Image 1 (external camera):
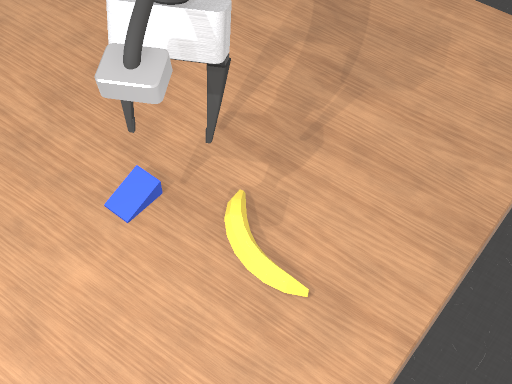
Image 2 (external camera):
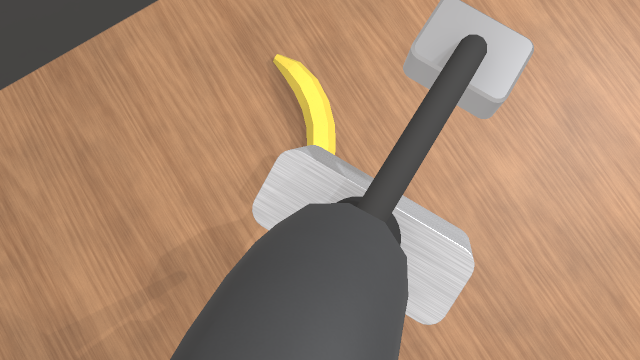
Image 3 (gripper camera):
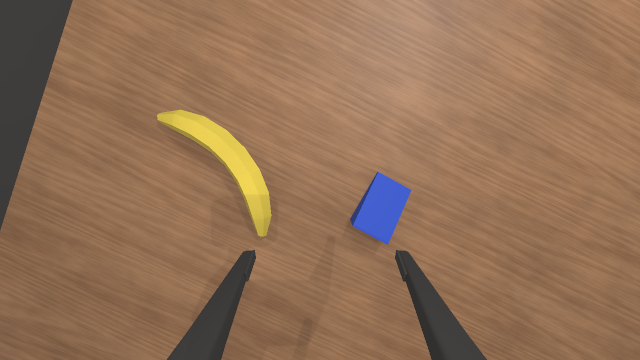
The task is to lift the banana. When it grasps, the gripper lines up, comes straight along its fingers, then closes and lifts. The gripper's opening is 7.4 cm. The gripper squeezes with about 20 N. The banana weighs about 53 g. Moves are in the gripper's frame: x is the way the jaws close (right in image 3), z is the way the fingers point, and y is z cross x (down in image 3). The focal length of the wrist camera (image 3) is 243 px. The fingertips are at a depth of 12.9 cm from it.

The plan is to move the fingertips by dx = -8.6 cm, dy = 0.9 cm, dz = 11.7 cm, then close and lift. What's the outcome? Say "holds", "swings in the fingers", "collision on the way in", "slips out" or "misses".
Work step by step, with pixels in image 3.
Open fingertips: (199, 173) and (274, 173)
Their height above the table: 0.7 cm
Way in: clear.
The fingers overlap it by 1.8 cm from their tips.
Width at the pads: 3.0 cm
Once gripped, the pads press on it about 10° from head-on.
Weight: about 53 g
Center of mass: (228, 162)
The pads can hold that.
Answer: holds

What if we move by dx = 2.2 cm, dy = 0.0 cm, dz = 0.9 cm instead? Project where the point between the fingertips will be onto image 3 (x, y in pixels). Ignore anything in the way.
(364, 242)
